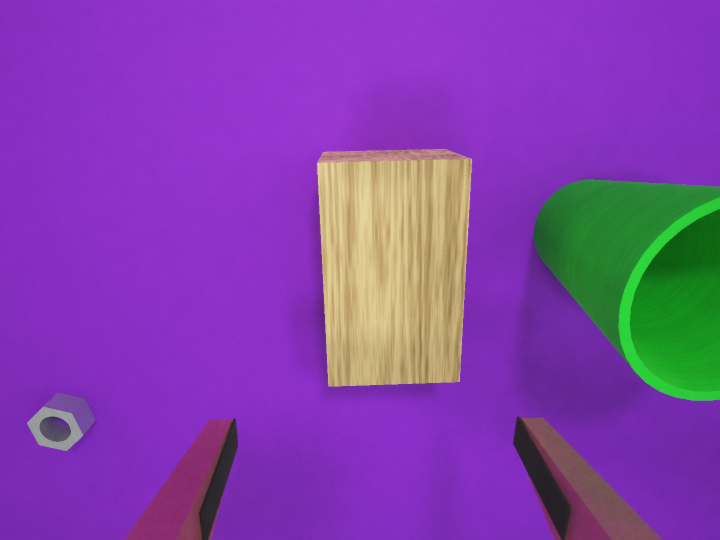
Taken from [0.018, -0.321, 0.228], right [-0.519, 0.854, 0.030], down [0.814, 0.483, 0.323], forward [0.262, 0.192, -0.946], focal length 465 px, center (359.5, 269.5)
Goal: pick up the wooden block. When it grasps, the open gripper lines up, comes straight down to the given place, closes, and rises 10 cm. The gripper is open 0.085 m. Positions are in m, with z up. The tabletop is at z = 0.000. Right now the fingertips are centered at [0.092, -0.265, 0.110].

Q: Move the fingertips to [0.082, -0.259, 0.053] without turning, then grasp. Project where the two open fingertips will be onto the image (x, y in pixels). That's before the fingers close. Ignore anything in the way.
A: [292, 331] and [495, 331]

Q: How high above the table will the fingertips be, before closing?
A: 0.053 m

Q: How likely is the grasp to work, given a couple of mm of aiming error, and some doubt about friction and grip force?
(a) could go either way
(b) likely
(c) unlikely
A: c
